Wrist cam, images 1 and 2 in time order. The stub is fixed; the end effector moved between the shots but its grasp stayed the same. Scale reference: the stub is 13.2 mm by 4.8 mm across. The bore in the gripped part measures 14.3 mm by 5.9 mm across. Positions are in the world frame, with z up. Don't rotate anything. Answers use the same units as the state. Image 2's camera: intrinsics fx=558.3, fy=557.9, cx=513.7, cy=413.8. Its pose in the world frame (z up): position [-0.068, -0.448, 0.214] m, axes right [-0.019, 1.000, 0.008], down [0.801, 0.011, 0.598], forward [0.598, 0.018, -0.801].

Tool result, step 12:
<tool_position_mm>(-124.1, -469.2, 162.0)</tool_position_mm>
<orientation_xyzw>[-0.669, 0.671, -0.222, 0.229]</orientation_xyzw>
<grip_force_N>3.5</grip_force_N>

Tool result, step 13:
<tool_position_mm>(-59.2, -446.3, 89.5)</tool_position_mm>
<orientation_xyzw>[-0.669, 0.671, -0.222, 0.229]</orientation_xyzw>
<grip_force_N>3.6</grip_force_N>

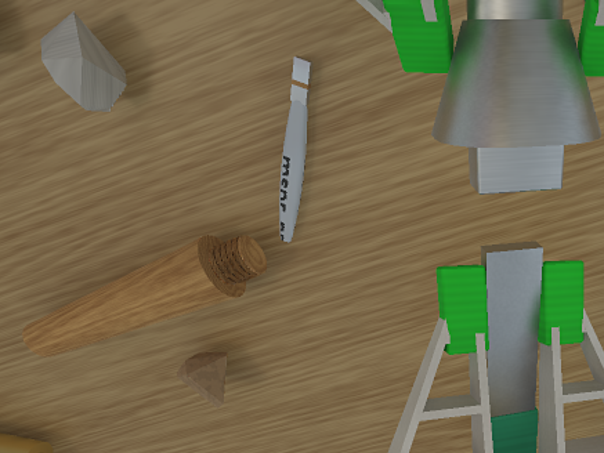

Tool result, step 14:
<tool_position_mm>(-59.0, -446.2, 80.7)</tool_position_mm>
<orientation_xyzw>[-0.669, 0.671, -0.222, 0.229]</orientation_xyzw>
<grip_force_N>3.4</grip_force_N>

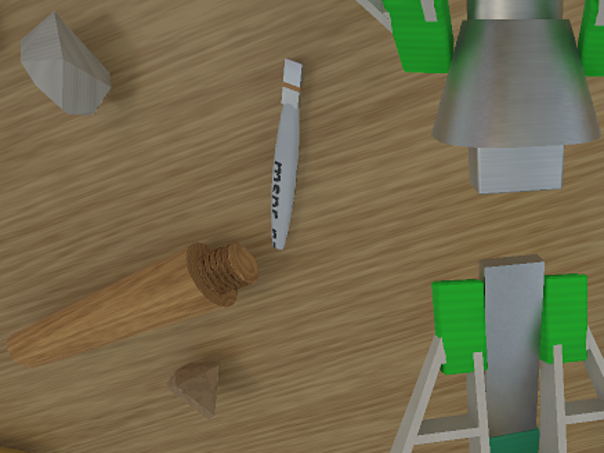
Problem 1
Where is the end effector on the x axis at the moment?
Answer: -59.0 mm
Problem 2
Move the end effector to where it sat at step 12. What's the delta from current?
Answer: (-65.1, -23.0, 81.3)
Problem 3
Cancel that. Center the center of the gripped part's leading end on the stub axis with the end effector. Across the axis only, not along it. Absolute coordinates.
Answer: (-59.3, -446.9, 94.7)
